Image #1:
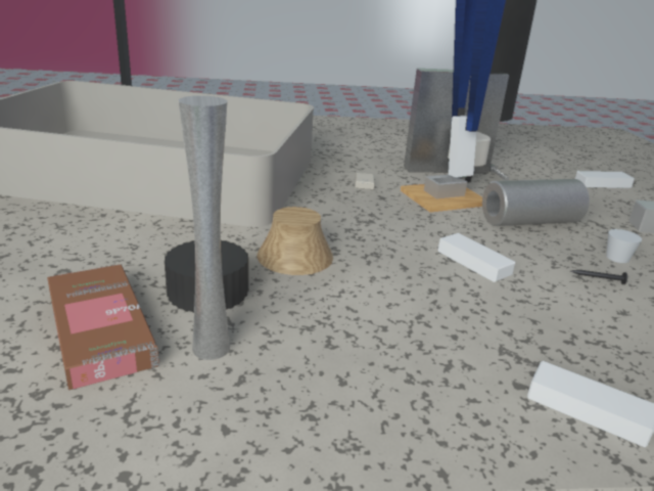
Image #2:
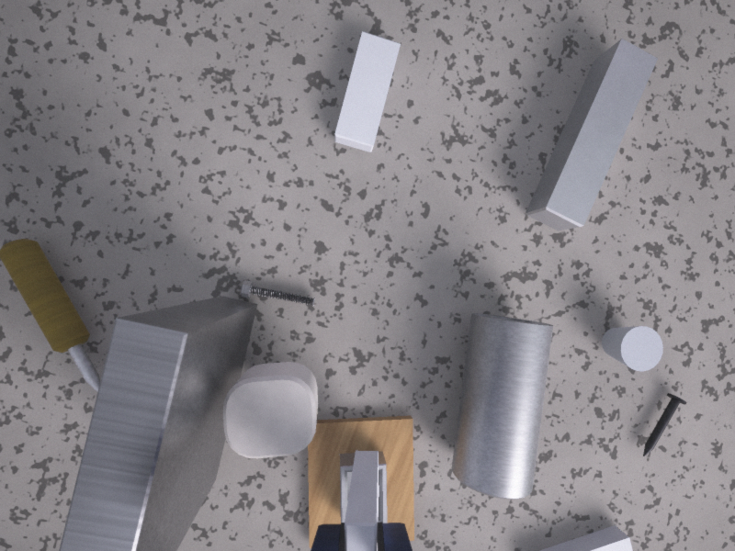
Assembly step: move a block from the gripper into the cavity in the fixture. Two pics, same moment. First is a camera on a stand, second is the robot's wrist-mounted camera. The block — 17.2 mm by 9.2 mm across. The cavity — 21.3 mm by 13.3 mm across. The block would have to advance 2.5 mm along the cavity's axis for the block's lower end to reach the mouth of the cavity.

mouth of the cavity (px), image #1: (446, 179)
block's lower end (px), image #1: (460, 175)
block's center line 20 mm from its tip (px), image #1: (462, 150)
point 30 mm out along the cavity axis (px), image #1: (452, 142)
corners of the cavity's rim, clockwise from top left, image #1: (430, 177), (452, 175), (462, 180), (439, 182)
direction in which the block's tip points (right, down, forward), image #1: [0.01, 0.94, 0.33]
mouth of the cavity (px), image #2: (364, 498)
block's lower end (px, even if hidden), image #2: (367, 470)
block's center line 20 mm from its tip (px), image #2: (364, 499)
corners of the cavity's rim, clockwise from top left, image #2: (347, 473), (379, 471), (380, 522), (348, 525)
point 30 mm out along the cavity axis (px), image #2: (371, 546)
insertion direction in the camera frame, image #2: [-0.09, 0.00, 1.00]
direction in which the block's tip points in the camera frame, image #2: [0.04, -0.03, 1.00]
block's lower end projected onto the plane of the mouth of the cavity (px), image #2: (366, 468)
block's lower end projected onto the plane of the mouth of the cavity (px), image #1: (460, 178)
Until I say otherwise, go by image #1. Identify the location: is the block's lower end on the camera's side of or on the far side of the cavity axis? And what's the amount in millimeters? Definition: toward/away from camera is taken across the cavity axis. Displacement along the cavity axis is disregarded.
6.5 mm to the far side
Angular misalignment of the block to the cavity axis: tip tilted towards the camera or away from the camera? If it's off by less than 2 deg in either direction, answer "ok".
towards
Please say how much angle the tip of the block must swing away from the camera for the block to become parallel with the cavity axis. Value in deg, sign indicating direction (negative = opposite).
5.2
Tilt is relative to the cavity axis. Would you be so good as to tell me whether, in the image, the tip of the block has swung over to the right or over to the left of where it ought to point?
It has swung 5.9° over to the right.
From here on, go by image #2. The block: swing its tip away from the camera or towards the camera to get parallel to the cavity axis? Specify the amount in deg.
0.3 deg away
